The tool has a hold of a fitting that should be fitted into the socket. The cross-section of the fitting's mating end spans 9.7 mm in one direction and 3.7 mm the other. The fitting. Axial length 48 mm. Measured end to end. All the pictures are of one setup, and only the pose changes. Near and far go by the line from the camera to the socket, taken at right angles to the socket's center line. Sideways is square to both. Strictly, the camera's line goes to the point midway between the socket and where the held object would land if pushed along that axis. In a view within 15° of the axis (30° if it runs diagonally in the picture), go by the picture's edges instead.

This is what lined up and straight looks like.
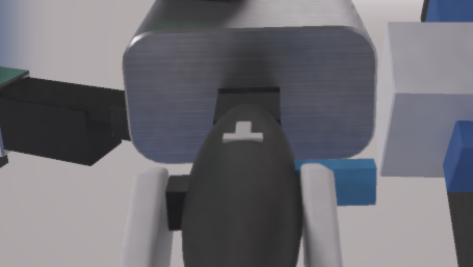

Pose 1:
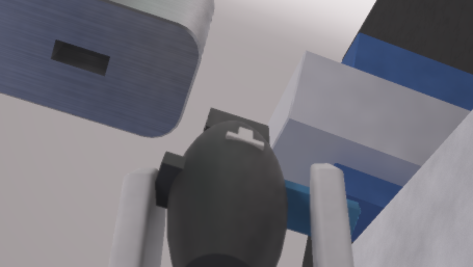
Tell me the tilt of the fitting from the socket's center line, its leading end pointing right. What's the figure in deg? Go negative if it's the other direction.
3
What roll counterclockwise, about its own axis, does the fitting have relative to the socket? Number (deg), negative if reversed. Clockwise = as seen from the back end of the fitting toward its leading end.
0
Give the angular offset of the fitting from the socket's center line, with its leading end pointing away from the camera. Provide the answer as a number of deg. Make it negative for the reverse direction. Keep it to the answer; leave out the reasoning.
8
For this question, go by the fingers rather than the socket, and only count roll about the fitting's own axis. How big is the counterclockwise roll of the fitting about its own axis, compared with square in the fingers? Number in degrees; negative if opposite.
-20
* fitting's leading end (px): [236, 126]
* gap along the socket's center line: 16 mm

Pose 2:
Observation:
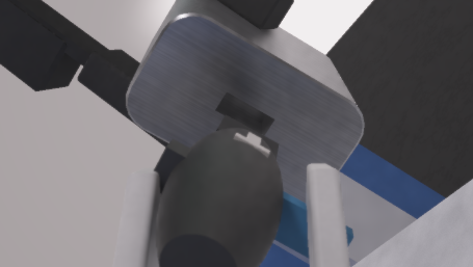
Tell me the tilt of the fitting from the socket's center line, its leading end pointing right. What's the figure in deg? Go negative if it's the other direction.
6
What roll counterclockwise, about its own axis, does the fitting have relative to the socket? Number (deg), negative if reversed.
3
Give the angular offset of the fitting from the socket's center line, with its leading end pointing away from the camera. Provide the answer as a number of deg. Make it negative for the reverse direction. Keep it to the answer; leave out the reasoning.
8
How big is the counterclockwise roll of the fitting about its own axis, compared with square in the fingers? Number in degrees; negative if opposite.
-30
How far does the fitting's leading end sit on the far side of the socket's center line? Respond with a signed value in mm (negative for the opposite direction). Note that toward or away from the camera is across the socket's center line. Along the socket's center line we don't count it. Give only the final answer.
0
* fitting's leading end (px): [247, 138]
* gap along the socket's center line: 11 mm

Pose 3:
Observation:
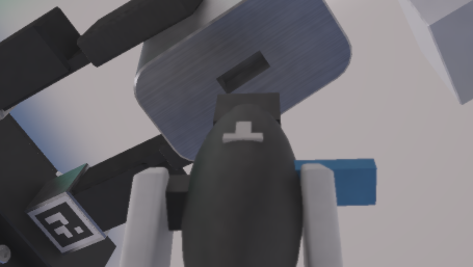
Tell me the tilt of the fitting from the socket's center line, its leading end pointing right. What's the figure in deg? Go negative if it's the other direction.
7
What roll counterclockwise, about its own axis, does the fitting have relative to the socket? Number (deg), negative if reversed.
-31
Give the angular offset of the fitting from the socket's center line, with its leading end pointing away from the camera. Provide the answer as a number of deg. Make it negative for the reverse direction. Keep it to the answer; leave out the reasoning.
-2
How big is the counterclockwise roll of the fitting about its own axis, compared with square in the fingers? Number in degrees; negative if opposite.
0
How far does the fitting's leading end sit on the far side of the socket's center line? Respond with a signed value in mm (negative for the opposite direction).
-2
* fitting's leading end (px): [248, 103]
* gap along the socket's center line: 23 mm

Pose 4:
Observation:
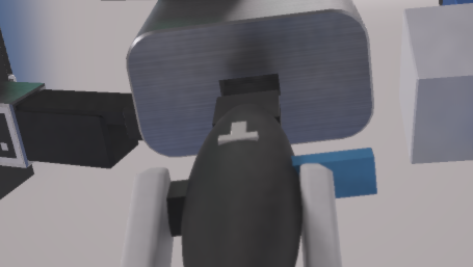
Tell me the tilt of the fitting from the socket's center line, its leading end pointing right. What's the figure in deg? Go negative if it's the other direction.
0
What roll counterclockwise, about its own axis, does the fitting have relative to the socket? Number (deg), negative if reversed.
0
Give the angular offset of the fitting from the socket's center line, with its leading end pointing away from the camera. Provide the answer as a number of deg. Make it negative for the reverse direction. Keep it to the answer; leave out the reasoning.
0
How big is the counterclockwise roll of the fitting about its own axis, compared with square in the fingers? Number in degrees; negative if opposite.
6
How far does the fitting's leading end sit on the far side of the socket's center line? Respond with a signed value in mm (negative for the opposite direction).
0
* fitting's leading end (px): [249, 103]
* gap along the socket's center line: 7 mm
